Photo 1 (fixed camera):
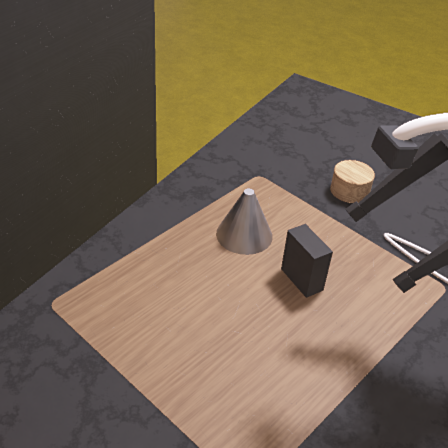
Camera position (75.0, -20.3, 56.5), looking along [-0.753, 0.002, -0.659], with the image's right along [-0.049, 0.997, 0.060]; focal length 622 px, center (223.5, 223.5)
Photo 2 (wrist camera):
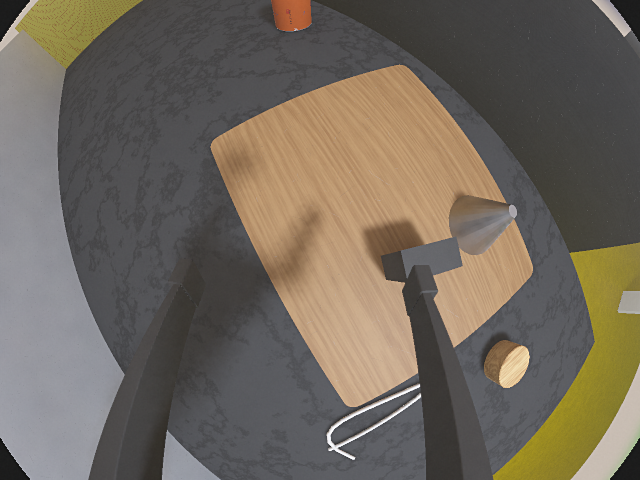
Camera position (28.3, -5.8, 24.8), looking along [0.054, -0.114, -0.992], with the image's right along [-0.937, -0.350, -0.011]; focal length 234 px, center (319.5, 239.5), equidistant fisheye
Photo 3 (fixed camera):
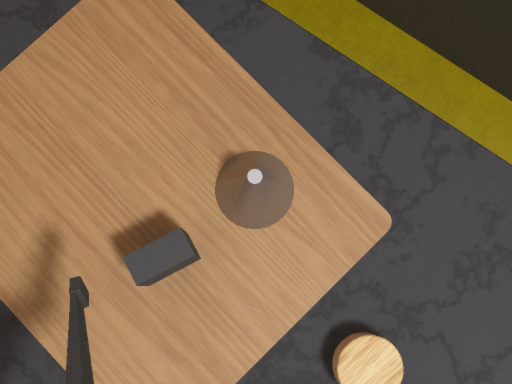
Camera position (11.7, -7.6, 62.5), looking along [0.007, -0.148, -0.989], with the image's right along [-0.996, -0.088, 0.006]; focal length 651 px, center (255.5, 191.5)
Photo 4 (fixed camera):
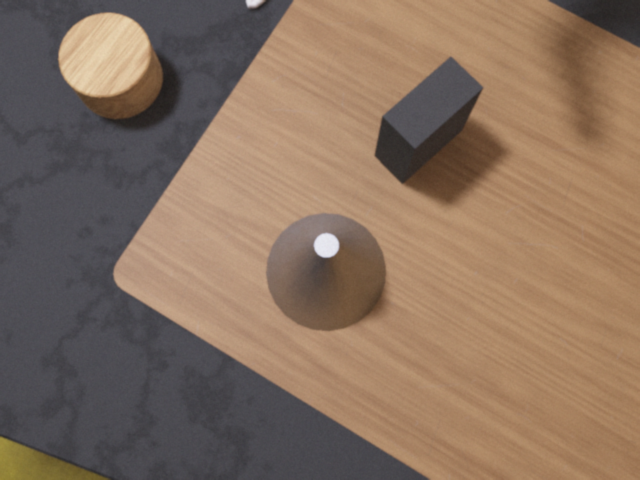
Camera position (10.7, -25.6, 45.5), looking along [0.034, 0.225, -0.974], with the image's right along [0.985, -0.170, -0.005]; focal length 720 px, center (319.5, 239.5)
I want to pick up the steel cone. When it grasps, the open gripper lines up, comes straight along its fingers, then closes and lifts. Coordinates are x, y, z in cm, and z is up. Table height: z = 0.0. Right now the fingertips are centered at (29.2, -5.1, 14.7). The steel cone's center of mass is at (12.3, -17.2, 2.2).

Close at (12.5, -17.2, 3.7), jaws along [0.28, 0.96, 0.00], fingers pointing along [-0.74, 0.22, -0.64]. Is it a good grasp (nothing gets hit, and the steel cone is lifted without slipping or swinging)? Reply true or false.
false
